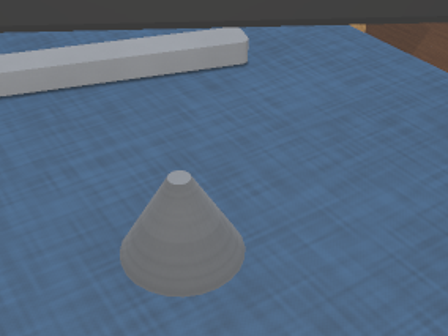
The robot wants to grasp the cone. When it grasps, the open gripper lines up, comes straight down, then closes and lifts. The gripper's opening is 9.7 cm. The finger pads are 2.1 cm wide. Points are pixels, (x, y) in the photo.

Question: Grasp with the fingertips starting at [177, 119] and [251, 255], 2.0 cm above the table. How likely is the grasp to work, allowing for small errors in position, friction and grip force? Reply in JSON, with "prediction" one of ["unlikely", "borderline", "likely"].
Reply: {"prediction": "unlikely"}
